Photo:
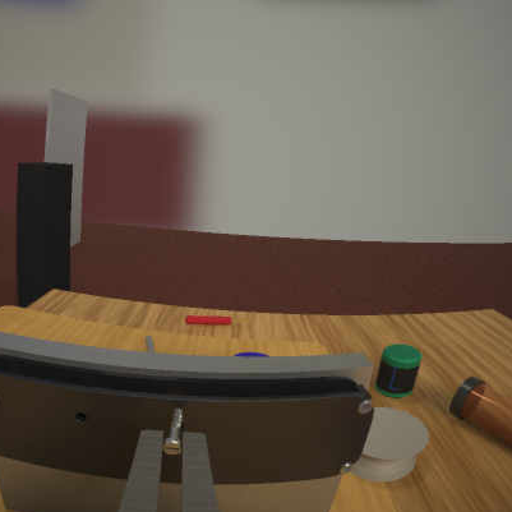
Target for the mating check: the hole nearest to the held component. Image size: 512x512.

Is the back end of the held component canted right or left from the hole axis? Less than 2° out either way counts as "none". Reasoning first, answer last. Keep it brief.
Tip at [178, 411]
10 mm back along its center line: [175, 430]
If it were straight, that would be at [177, 430]
The difference has a component of 2.5 px left
At about 3.38 px/mm, that's 2.5 / 3.38 = 0.7 mm
Its back end leans asin(0.7 / 10) = 4° that way, so its tip points right
So: left
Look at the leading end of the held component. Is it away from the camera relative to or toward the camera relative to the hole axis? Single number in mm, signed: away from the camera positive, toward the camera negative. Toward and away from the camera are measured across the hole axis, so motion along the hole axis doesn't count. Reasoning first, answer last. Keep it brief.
Tip at [178, 411], hole at [177, 427]
Gap along the axis ≈ 1.6 mm
Pushed straight in, it lands at [178, 408]
Its miss has a component of 18.5 px toward the camera
Scale that way ≈ 2.29 px/mm
Offset = 18.5 / 2.29 = 8.1 mm
So: -8.1
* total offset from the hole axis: 8.1 mm
